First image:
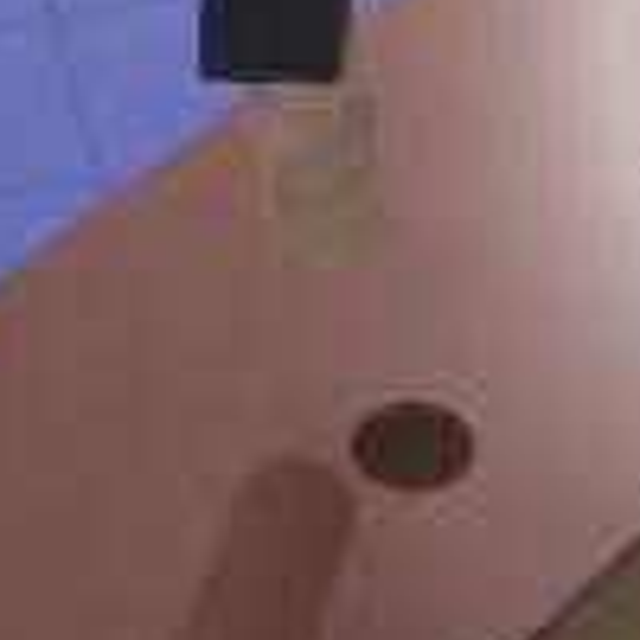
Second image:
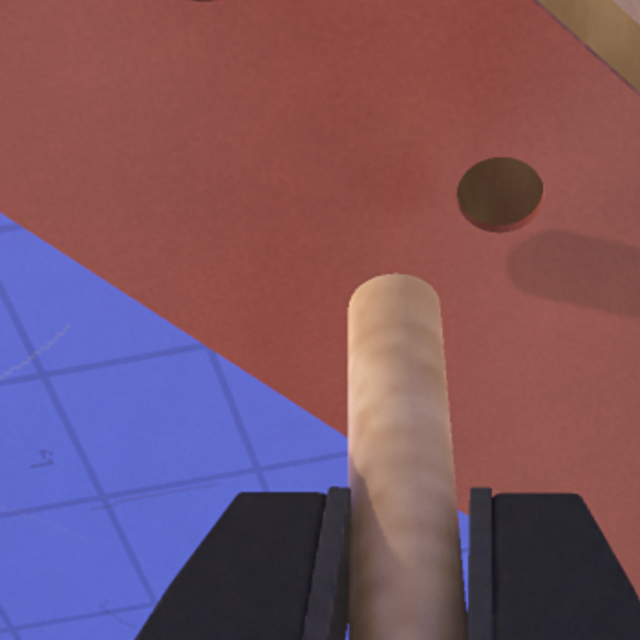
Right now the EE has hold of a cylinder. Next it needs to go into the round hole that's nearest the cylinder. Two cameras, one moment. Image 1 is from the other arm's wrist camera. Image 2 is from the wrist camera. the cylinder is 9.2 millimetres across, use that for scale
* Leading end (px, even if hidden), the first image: (334, 230)
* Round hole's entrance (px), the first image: (413, 446)
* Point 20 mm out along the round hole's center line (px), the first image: (411, 249)
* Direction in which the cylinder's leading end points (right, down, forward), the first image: [0.17, 0.75, 0.64]
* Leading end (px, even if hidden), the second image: (394, 302)
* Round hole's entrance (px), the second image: (500, 195)
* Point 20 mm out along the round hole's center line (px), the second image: (510, 304)
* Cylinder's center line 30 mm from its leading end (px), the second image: (404, 550)
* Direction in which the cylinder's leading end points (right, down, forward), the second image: [-0.11, -0.60, 0.79]
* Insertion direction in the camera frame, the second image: [-0.05, -0.50, 0.86]
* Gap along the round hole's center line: 12 mm
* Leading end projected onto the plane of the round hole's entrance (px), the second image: (397, 238)
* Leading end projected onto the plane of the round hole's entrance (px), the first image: (336, 344)

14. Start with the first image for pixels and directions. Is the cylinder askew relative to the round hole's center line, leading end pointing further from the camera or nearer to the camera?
Further

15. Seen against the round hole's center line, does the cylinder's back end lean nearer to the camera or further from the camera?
Nearer

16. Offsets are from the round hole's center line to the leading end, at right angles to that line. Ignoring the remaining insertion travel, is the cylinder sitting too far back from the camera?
Yes.

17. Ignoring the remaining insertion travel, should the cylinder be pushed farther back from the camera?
No.

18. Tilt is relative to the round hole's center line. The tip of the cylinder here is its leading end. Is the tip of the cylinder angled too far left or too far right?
Too far right

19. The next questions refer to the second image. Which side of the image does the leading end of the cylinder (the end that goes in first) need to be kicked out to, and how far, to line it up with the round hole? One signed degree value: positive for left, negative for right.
-3°
